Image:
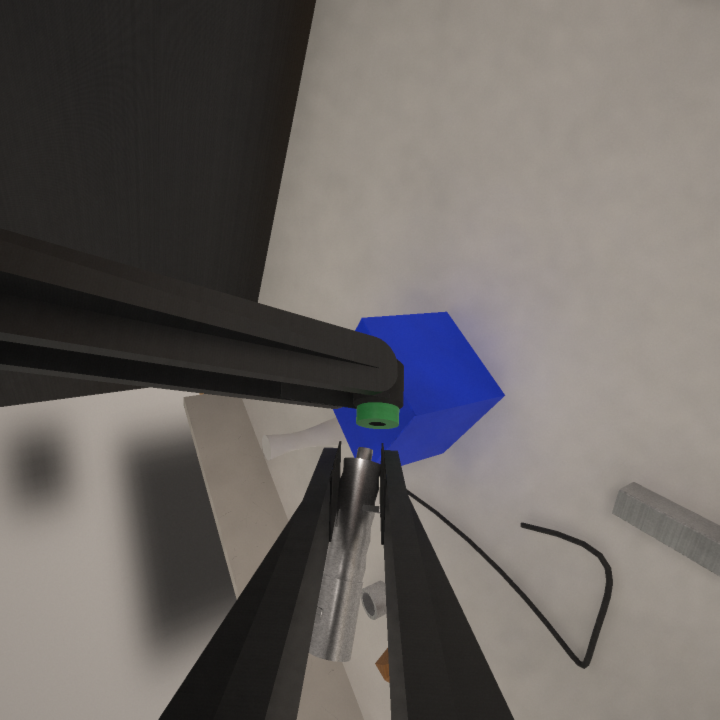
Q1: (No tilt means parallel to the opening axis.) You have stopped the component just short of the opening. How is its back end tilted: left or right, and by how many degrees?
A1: Left, 7°
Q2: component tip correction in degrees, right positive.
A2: -7
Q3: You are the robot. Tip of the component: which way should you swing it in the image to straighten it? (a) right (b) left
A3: b
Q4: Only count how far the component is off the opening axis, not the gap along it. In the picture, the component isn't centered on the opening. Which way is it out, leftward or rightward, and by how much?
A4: Leftward, 3.8 mm
